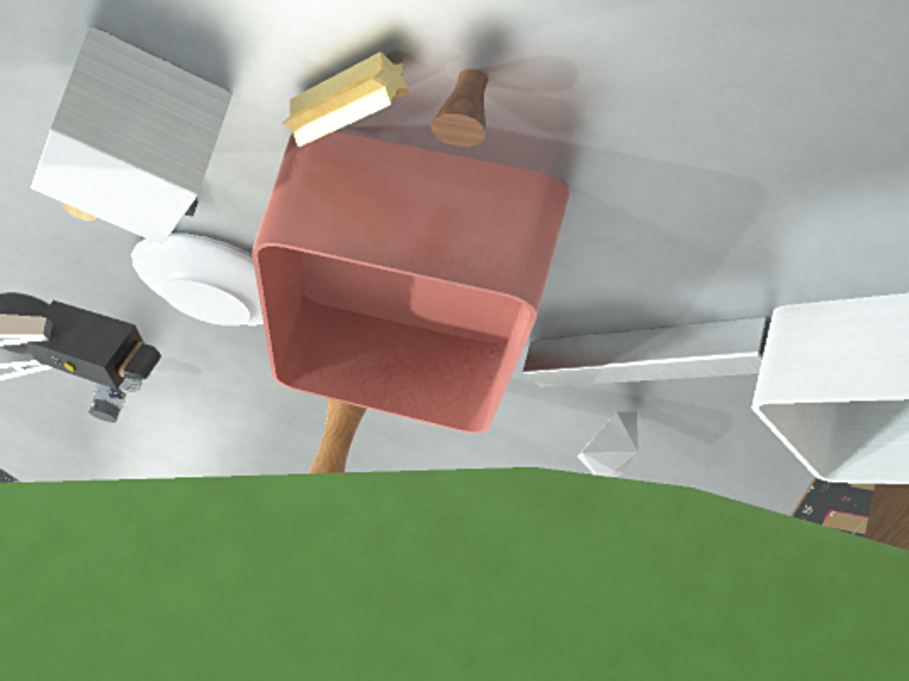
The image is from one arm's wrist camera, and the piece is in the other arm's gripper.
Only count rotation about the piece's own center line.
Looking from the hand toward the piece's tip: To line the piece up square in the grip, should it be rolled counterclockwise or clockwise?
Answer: Clockwise
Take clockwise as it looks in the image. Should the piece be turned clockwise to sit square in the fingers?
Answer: No
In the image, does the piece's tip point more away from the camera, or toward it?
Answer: Toward
